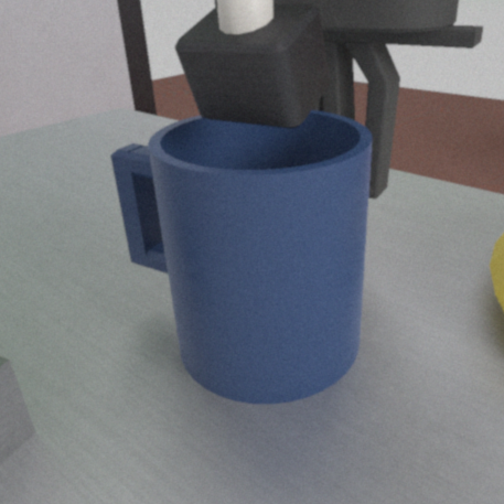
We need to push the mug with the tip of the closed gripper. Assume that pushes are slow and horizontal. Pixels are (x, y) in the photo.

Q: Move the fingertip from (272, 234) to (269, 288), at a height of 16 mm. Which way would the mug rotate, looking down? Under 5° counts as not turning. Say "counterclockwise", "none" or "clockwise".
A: clockwise
